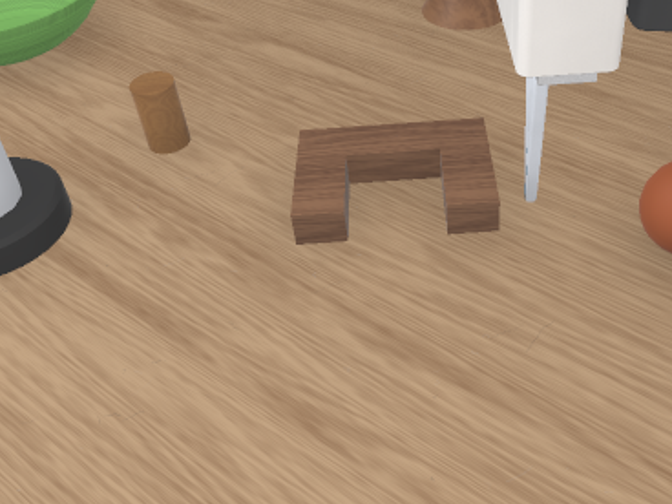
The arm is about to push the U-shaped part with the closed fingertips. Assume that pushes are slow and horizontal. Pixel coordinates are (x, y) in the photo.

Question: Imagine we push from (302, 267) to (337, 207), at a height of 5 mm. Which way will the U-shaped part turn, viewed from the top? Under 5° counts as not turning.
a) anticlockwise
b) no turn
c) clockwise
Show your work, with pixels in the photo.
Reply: In the photo, it goes mostly up.
The center of mass is at (394, 171). Projected to the push's height, it's at (394, 178).
The push's line passes left of the center of mass.
Pushing up, left of the center of mass, turns it clockwise.
Answer: c
